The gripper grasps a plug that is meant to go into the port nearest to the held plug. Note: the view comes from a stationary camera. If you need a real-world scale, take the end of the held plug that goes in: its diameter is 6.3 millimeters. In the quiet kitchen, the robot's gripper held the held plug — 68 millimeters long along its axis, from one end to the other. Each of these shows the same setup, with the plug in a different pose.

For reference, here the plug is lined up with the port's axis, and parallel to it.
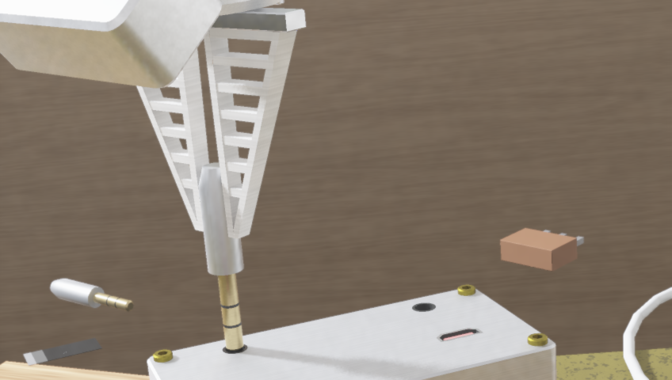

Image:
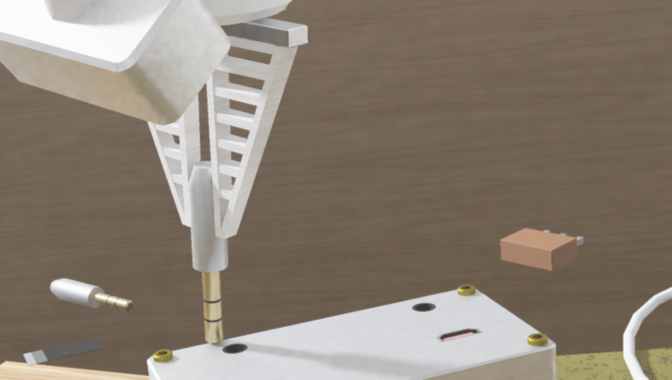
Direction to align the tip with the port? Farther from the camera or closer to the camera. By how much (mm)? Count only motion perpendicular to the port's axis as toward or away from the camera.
Closer, 8.5 mm
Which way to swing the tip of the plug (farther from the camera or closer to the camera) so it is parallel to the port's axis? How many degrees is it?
Closer, 4.6 degrees
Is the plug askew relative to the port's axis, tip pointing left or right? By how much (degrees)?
Left, 3.6 degrees
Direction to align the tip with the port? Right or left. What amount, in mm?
Right, 7.0 mm
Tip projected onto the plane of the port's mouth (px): (214, 342)
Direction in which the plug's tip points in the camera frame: [0.01, 0.94, 0.34]
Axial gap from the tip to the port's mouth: 0.4 mm

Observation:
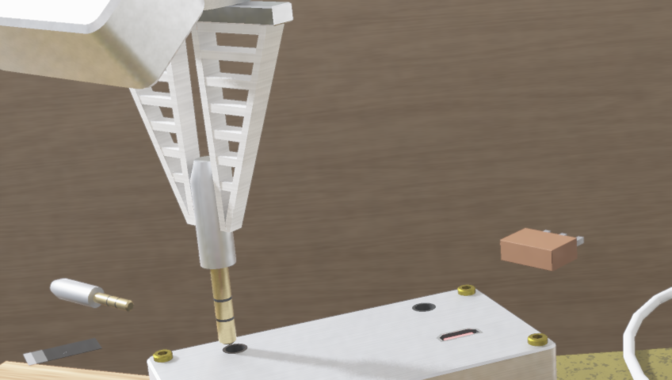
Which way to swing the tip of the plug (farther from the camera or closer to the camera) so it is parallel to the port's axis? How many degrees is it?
Farther, 0.3 degrees
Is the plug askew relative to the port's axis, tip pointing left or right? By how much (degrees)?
Right, 0.3 degrees
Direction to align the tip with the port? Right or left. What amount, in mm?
Right, 2.2 mm
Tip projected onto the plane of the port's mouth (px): (228, 349)
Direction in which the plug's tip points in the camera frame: [0.09, 0.96, 0.27]
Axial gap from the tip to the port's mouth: 2.7 mm

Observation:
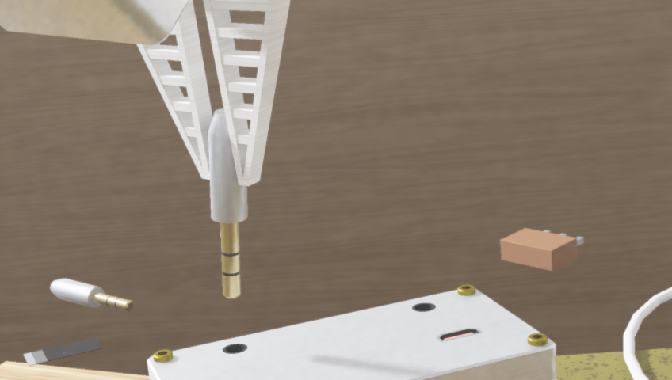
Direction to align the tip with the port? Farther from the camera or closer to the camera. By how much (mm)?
Closer, 0.8 mm
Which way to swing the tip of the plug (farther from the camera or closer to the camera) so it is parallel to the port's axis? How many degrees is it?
Closer, 4.9 degrees
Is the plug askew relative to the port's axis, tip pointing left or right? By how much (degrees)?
Left, 4.3 degrees
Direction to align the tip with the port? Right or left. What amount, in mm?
Left, 1.0 mm
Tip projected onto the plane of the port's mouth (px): (237, 347)
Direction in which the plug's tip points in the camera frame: [0.00, 0.94, 0.35]
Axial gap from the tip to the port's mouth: 19.7 mm

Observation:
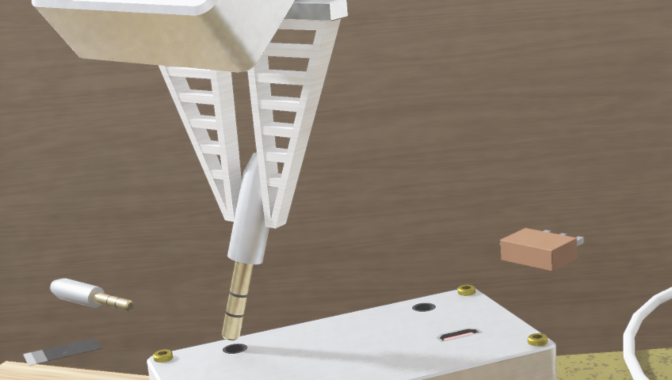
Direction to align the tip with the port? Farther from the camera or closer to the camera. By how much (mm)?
Closer, 1.9 mm
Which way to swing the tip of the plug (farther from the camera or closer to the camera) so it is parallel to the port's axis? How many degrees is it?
Farther, 2.3 degrees
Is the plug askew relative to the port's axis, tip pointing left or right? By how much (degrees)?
Left, 16.4 degrees
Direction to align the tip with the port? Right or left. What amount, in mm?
Right, 1.4 mm
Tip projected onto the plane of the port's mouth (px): (230, 347)
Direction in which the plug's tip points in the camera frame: [-0.20, 0.96, 0.20]
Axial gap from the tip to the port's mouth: 3.4 mm

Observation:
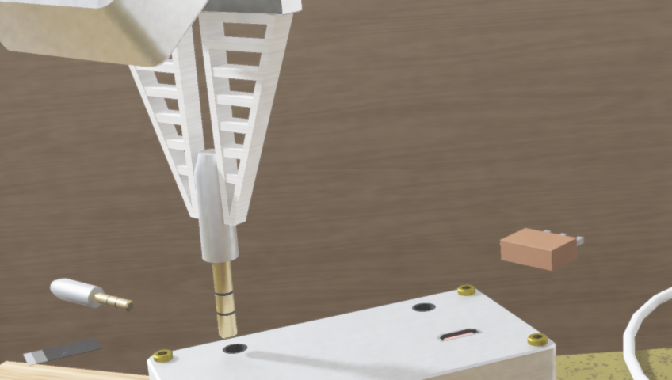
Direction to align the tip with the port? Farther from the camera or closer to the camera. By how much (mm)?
Farther, 1.4 mm
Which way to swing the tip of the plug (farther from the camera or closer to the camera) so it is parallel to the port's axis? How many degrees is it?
Closer, 1.1 degrees
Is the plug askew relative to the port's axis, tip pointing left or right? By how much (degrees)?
Left, 1.0 degrees
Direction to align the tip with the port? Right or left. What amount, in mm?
Right, 1.9 mm
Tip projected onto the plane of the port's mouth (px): (230, 350)
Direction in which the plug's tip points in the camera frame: [0.06, 0.95, 0.29]
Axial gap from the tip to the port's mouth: 5.7 mm

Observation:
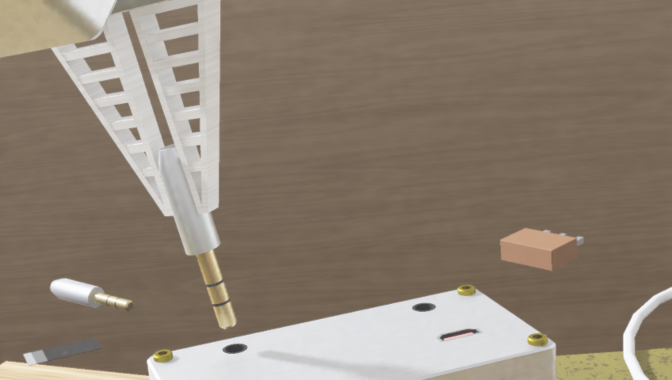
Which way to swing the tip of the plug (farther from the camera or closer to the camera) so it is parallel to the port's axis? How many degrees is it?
Farther, 3.0 degrees
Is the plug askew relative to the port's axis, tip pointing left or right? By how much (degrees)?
Right, 11.1 degrees
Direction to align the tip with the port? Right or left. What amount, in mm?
Right, 1.2 mm
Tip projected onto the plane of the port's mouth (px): (231, 349)
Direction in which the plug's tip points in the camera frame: [0.28, 0.93, 0.24]
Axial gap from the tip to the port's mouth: 8.9 mm

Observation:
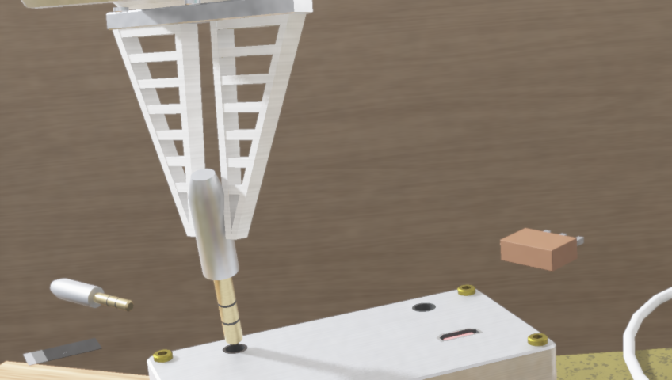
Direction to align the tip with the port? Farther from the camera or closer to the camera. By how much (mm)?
Closer, 0.2 mm
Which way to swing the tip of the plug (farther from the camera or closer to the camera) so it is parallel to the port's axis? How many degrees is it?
Closer, 12.4 degrees
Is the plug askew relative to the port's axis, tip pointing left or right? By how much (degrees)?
Right, 3.6 degrees
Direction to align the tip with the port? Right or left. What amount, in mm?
Left, 0.2 mm
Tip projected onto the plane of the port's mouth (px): (235, 348)
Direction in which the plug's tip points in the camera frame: [0.11, 0.87, 0.48]
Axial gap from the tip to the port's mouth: 2.9 mm
